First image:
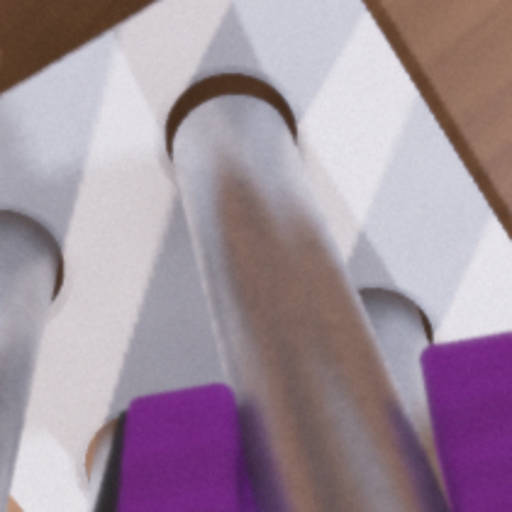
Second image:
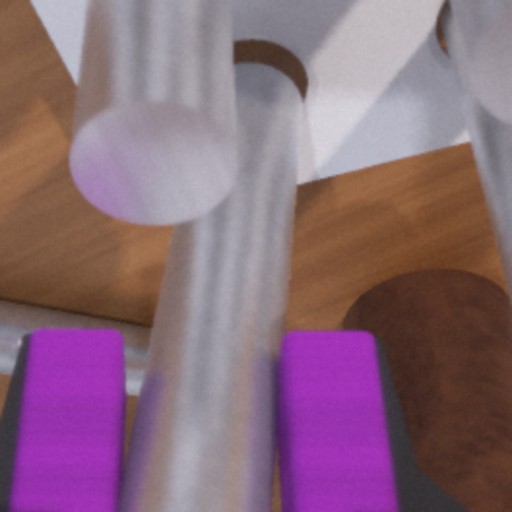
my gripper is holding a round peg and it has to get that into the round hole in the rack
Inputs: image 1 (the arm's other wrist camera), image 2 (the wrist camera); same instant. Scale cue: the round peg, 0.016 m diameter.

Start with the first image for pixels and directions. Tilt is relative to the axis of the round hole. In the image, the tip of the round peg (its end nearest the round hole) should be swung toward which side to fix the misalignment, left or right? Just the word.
right
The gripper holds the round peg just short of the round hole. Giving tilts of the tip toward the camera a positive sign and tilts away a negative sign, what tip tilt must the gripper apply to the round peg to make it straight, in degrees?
-4°
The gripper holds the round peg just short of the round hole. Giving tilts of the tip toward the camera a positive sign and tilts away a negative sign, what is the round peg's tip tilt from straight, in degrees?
+4°
